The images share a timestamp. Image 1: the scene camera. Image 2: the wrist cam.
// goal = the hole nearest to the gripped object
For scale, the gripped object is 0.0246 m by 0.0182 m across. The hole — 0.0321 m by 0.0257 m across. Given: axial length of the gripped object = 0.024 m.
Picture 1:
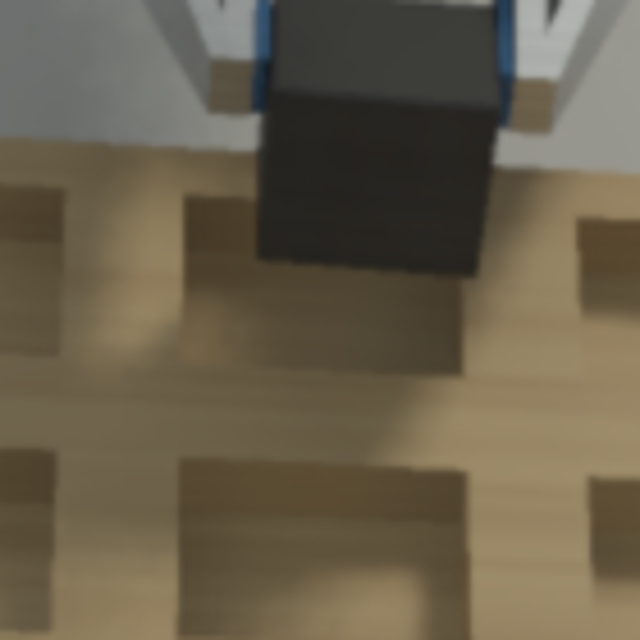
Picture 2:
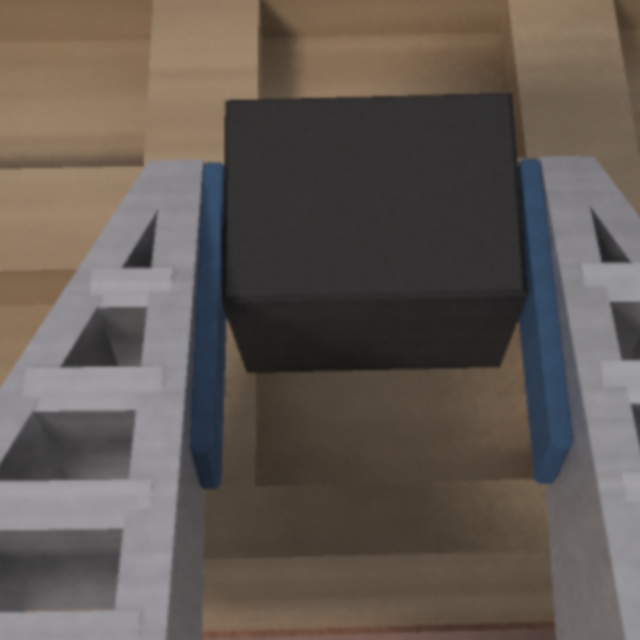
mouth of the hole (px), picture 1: (323, 285)
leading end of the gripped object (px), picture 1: (365, 219)
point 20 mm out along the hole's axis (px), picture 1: (334, 162)
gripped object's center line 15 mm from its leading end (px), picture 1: (378, 111)
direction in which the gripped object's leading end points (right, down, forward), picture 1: [-0.15, 0.63, 0.76]
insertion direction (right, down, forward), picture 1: [-0.13, 0.52, 0.84]
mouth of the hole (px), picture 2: (403, 366)
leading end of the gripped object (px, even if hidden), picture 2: (370, 282)
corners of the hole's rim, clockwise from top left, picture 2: (256, 264), (538, 258), (564, 478), (255, 486)
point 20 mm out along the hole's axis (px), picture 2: (413, 287)
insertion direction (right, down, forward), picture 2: [-0.01, 0.49, 0.87]
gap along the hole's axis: 15 mm
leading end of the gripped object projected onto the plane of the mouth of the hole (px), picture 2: (367, 340)
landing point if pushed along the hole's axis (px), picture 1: (356, 308)

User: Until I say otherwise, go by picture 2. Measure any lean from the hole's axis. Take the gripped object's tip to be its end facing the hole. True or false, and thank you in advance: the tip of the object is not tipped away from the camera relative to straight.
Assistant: False

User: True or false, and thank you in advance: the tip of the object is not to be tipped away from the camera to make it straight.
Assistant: True

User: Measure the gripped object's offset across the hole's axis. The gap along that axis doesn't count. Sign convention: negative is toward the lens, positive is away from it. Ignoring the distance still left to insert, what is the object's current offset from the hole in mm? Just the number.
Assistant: 3

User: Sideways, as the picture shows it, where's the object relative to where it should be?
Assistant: Too far left

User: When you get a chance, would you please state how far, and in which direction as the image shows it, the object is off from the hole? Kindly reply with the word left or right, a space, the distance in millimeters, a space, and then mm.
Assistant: left 4 mm
